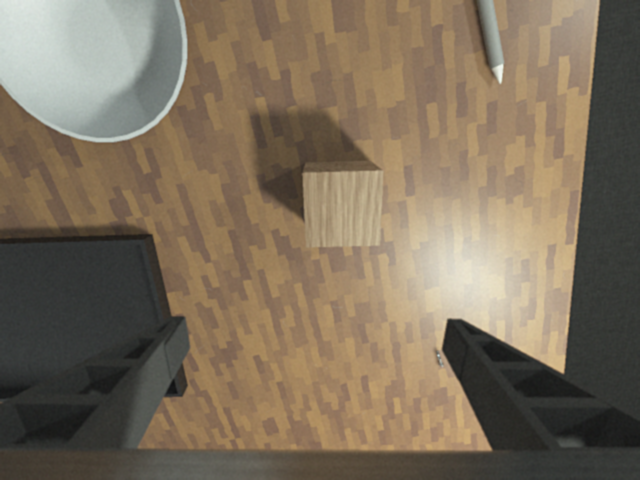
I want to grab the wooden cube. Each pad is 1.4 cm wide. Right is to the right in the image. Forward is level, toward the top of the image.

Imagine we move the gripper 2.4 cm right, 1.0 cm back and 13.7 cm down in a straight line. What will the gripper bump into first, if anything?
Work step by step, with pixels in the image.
Path of the gripper's tip: [316, 333] to [348, 232]
Height above the table: 19.3 cm to 5.7 cm
Nothing is in the way.
Answer: Nothing
